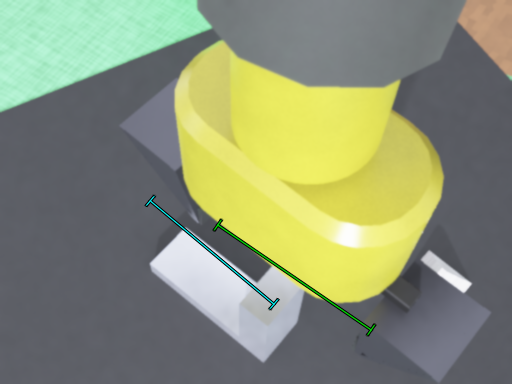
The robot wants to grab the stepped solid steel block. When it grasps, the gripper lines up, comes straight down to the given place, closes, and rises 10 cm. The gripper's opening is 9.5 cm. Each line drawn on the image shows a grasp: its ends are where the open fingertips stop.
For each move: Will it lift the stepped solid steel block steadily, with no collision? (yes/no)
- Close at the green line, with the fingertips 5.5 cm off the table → yes
